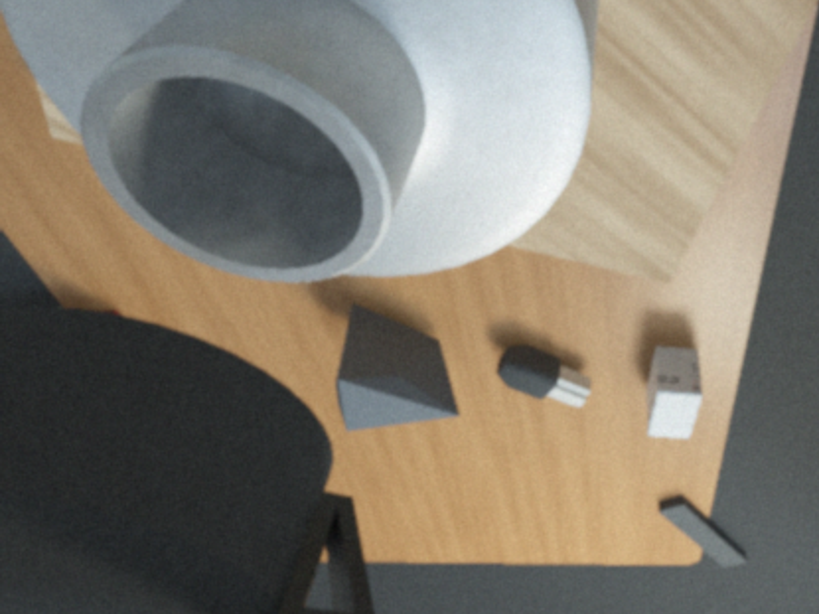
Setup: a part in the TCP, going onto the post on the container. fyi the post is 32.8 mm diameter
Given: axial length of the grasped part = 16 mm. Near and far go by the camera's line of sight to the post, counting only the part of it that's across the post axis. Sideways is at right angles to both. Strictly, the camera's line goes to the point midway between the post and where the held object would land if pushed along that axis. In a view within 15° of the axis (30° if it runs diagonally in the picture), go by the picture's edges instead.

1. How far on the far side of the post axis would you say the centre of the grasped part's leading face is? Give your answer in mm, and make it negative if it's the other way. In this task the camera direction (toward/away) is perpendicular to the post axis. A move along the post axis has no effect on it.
13.9
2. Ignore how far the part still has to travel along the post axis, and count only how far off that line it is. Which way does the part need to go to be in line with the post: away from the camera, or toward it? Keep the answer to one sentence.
It needs to go toward the camera.
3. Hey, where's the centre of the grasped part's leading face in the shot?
(146, 427)
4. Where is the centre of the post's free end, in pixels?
(241, 184)
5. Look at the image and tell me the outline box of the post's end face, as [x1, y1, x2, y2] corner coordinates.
[83, 55, 383, 281]
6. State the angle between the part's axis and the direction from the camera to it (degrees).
63°
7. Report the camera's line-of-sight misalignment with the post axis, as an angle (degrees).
46°
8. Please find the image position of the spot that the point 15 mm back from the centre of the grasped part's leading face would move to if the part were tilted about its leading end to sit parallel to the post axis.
(58, 576)
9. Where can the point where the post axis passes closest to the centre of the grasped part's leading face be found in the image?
(134, 341)
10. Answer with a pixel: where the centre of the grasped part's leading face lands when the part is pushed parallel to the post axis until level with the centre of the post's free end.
(239, 270)
